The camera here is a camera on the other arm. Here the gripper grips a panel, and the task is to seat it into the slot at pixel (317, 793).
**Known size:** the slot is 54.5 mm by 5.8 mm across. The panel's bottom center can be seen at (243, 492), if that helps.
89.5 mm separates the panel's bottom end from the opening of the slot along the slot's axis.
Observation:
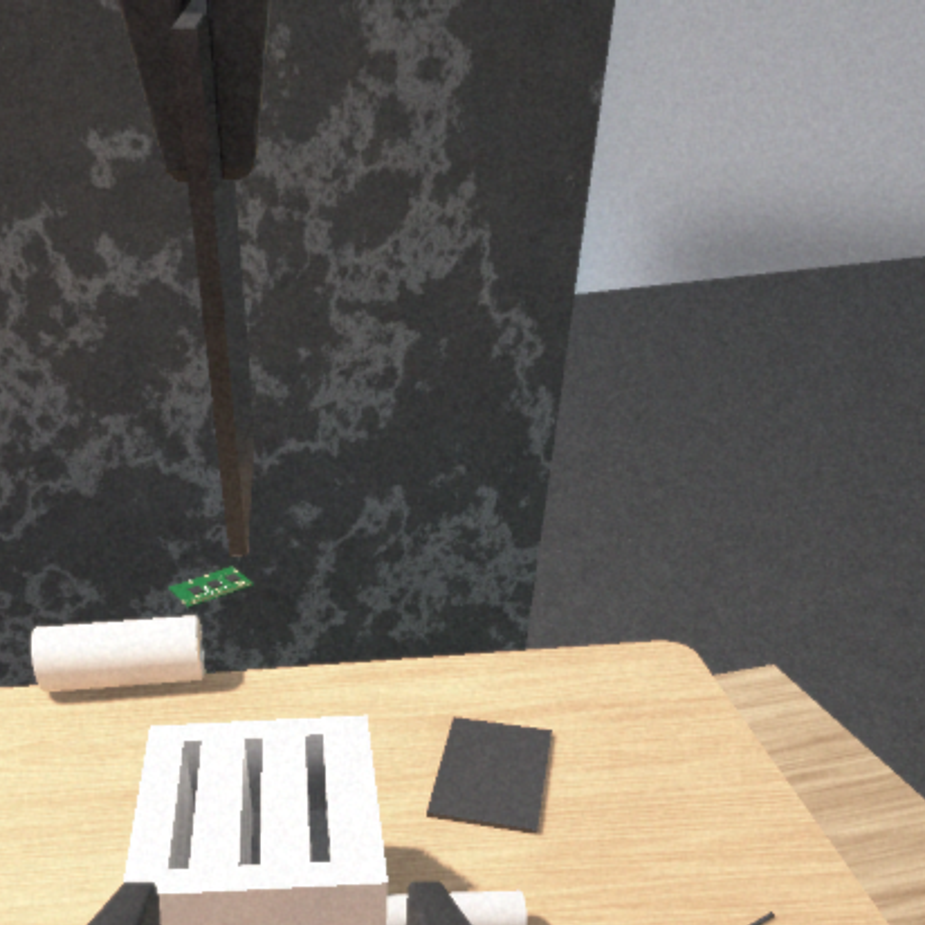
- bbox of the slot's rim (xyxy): [304, 733, 331, 862]
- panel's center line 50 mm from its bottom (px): (218, 221)
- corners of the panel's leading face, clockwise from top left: (240, 438), (255, 437), (247, 556), (229, 557)
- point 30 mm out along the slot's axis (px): (312, 707)
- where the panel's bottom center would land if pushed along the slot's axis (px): (272, 801)

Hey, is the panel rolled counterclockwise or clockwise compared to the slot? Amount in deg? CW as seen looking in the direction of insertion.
clockwise, 1 degree

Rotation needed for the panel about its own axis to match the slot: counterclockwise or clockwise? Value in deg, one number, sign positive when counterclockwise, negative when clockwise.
1

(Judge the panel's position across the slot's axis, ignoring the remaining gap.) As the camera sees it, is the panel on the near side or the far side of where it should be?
the near side

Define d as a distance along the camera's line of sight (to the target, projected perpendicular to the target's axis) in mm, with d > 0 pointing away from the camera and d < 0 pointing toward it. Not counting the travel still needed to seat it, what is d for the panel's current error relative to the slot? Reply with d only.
-2

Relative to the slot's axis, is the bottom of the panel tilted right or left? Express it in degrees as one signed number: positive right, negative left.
0

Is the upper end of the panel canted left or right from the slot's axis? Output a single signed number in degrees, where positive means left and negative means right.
0

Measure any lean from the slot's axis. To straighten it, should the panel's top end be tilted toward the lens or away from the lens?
Away from the lens, 4 degrees.

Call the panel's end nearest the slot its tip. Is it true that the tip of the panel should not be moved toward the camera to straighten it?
No
